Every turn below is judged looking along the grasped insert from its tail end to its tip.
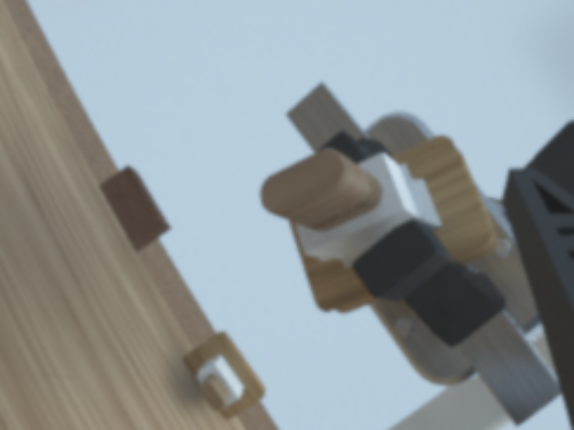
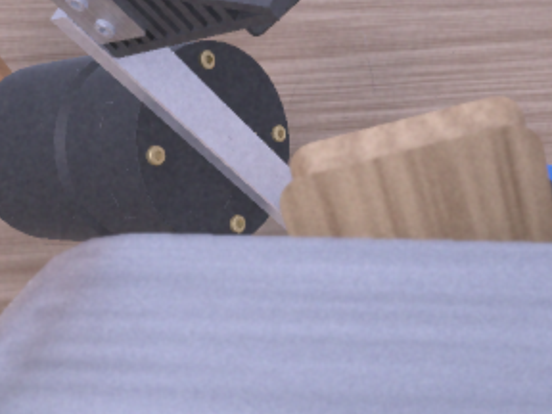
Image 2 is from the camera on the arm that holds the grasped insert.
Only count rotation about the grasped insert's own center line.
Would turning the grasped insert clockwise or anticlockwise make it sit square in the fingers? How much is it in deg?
Clockwise, 16 degrees
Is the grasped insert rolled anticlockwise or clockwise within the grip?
Anticlockwise
